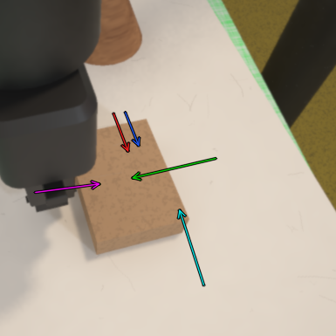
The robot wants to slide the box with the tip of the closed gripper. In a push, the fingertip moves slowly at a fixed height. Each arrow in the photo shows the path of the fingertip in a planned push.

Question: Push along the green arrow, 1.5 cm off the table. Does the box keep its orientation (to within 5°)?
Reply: Yes.

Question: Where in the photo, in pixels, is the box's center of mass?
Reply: (122, 183)

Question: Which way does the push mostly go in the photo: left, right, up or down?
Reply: left

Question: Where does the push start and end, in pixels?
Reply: From (215, 158) to (132, 177)
